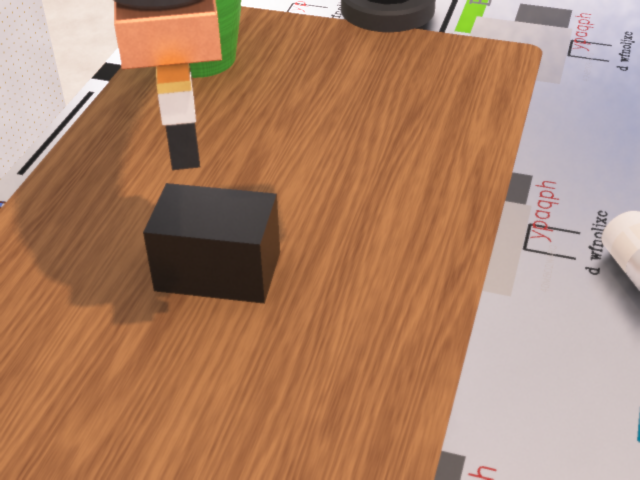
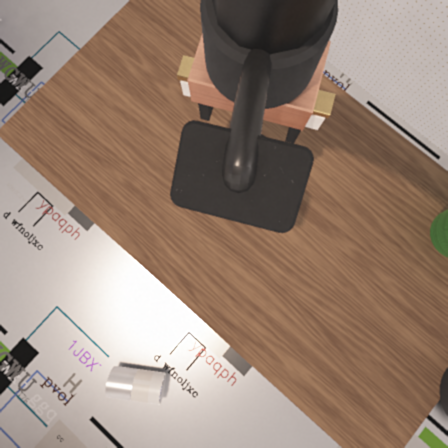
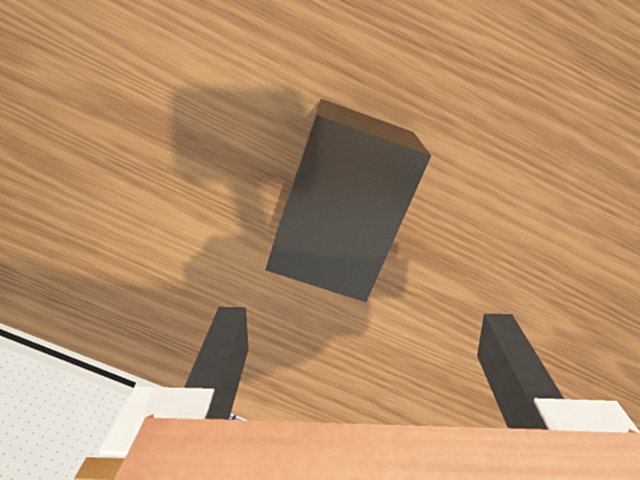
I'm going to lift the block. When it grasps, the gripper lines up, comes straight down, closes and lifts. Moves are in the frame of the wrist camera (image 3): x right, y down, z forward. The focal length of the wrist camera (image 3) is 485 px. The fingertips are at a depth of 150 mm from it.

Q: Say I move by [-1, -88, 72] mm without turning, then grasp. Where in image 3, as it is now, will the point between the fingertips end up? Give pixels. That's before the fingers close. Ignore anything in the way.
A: [347, 109]

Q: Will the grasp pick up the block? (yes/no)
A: no

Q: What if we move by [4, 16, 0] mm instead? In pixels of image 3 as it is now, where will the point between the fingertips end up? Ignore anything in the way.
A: [376, 382]

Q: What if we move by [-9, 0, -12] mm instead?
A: [336, 339]
